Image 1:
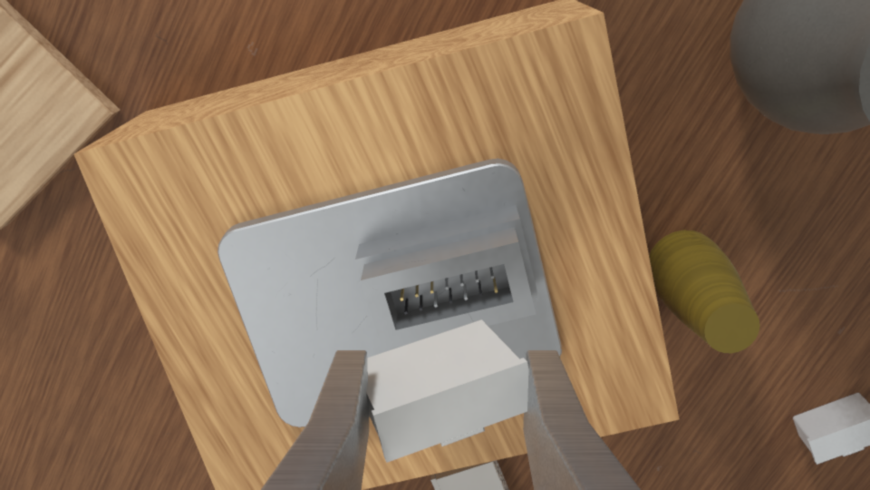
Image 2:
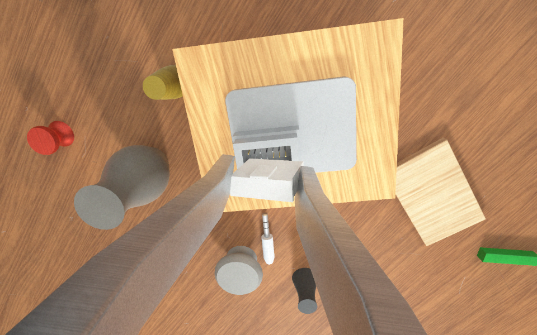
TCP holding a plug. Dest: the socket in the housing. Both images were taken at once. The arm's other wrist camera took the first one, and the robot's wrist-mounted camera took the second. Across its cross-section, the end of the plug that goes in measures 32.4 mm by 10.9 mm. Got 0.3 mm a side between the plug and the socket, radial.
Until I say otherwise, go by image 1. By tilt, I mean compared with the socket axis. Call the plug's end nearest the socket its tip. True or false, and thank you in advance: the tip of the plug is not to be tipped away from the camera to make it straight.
True
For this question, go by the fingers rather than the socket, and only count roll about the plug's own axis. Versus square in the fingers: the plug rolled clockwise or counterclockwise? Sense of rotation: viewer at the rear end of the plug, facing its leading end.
Counterclockwise
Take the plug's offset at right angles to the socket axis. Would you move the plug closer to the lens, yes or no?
Yes
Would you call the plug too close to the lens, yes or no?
No
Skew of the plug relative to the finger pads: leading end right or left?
Left
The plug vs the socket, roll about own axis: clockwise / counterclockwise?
Clockwise
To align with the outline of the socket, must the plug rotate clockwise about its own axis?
No
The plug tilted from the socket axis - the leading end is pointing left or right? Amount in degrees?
Left, 17 degrees
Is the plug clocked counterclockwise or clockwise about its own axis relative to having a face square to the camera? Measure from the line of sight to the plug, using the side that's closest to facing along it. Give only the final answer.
Clockwise
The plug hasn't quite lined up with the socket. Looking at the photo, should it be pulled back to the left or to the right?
It should be pulled back to the right.
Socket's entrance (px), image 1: [448, 297]
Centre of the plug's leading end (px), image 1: [422, 360]
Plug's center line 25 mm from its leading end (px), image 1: [455, 407]
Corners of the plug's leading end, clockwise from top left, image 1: [351, 362], [481, 319], [489, 359], [363, 403]
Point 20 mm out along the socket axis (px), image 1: [450, 330]
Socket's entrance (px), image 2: [266, 156]
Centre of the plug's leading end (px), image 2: [276, 168]
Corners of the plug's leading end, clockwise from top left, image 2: [249, 158], [303, 161], [304, 179], [251, 175]
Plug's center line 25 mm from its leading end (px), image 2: [260, 187]
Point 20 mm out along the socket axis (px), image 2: [264, 167]
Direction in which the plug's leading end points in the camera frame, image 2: [0.34, -0.38, 0.86]
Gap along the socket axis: 28.7 mm
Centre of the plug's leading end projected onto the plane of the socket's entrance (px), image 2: [277, 152]
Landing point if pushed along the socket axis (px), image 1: [424, 310]
